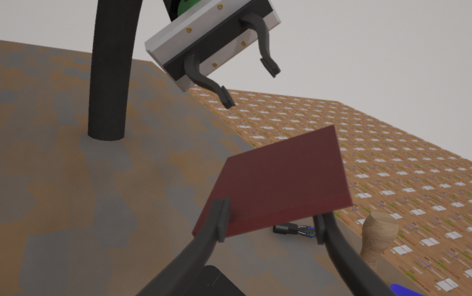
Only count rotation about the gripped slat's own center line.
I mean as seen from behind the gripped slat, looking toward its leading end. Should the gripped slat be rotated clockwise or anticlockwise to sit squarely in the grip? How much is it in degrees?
clockwise, 22°
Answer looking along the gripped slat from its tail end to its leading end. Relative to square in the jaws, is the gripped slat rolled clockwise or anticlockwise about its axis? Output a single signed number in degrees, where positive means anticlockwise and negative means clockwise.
+22
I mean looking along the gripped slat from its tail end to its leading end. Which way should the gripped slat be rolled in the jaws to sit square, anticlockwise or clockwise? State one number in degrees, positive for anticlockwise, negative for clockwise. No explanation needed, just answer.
-22
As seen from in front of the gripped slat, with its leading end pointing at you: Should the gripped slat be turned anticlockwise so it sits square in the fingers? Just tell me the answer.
yes
